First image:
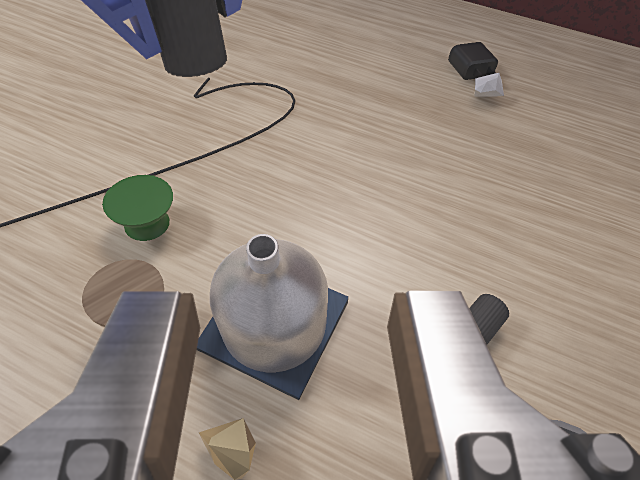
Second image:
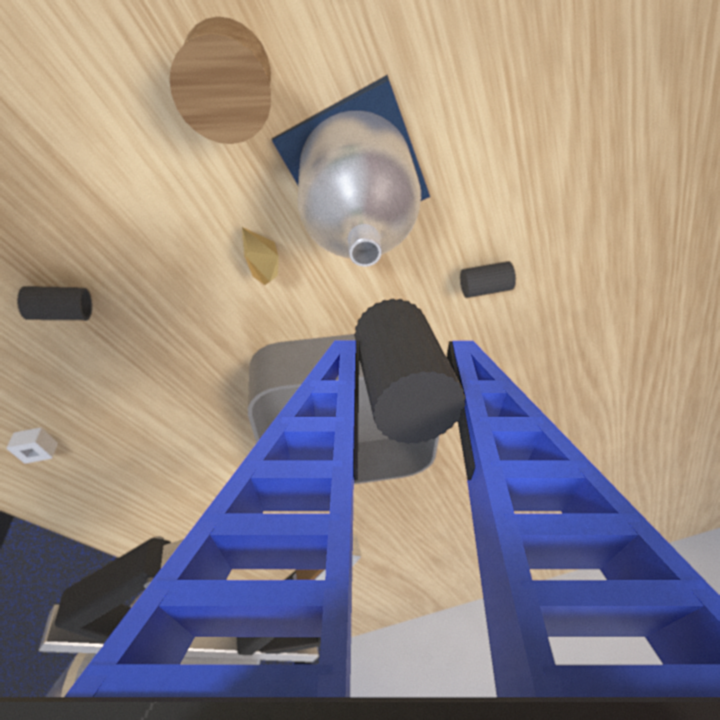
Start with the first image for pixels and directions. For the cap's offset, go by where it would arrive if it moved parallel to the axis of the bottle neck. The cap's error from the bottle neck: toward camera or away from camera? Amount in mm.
Away from camera, 22 mm.
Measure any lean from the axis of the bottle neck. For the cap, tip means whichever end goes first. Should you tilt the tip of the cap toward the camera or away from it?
away
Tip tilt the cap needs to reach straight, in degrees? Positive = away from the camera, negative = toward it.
+13°
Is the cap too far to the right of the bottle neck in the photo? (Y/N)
N
